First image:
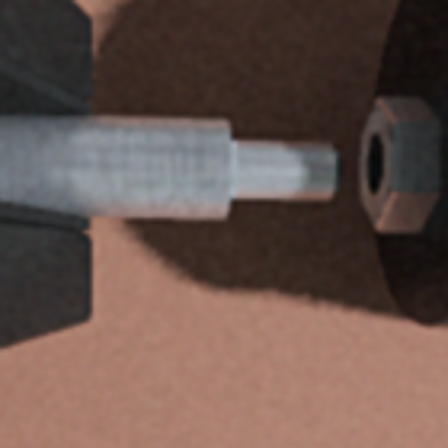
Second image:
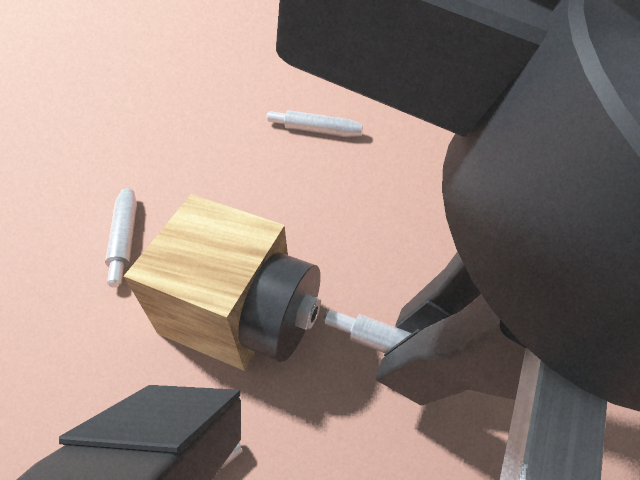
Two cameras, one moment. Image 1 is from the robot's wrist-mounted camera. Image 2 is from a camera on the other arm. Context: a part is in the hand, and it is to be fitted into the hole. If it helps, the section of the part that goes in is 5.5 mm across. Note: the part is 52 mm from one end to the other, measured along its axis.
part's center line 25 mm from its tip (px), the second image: (393,341)
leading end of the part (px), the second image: (325,315)
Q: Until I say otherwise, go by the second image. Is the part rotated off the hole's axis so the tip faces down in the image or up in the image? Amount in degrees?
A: 0 degrees
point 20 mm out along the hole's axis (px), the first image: (171,159)
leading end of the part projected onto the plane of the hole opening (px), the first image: (376,172)
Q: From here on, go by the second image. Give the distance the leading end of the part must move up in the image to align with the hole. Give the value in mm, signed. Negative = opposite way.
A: -1
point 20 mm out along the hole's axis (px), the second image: (367,334)
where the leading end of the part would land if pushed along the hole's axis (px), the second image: (315,312)
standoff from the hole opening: 4 mm
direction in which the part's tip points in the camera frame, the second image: [-0.92, -0.30, 0.26]
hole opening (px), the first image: (375,164)
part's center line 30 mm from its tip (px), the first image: (18,165)
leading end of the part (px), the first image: (337,171)
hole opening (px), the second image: (314,314)
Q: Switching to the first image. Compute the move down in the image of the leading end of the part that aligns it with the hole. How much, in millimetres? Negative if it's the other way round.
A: -1
